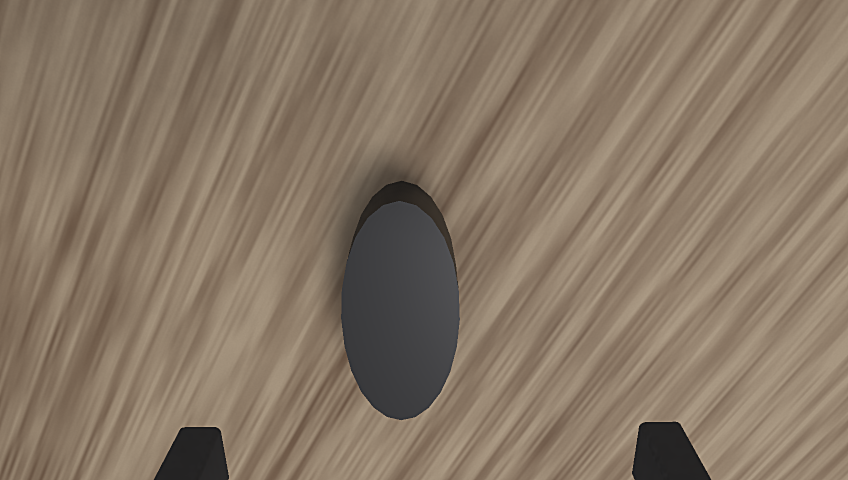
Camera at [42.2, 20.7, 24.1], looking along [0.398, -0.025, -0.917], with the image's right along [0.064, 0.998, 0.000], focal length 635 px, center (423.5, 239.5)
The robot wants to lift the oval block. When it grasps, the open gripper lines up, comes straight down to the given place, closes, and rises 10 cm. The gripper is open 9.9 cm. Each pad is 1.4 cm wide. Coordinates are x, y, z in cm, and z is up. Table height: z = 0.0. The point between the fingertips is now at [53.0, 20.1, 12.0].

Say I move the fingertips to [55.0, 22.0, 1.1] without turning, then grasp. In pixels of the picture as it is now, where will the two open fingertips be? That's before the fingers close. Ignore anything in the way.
[356, 302] and [597, 299]

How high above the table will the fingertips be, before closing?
1.1 cm

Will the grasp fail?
Yes.
